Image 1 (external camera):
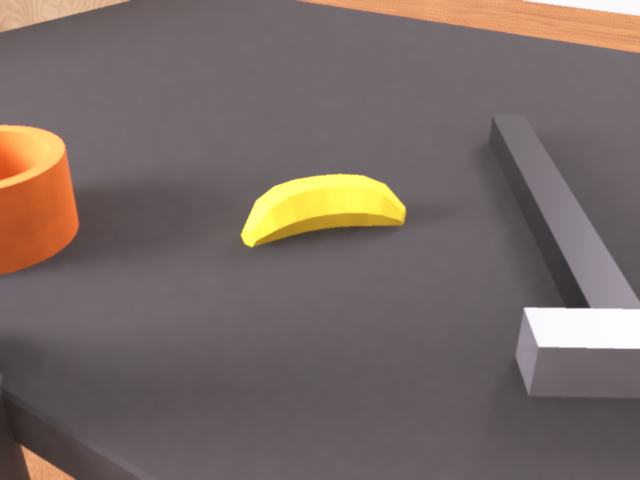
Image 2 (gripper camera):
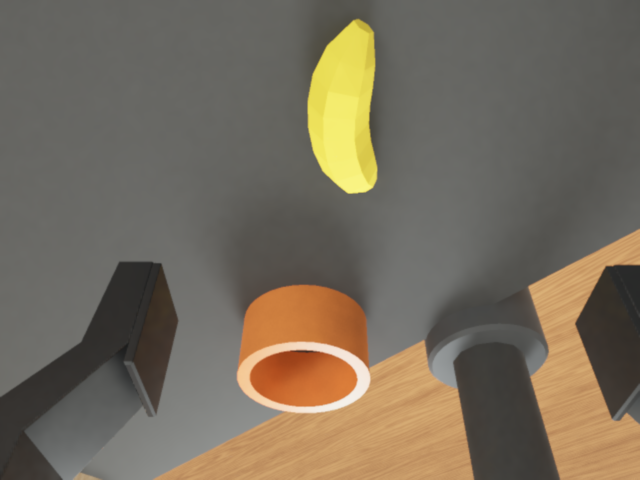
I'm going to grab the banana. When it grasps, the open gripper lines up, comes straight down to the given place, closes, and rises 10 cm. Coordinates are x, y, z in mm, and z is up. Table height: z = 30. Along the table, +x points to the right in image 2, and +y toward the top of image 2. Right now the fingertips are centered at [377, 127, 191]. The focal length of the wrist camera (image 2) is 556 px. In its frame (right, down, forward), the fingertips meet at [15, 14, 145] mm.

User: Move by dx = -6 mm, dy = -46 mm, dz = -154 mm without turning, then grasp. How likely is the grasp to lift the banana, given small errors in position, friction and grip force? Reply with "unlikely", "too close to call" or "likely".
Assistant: likely

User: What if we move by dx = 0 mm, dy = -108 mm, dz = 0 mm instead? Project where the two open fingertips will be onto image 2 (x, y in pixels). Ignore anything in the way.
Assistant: [222, 466] and [495, 468]

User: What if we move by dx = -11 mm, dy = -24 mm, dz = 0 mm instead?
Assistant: [149, 345] and [522, 348]

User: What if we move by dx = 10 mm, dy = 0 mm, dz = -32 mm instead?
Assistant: [224, 210] and [585, 212]
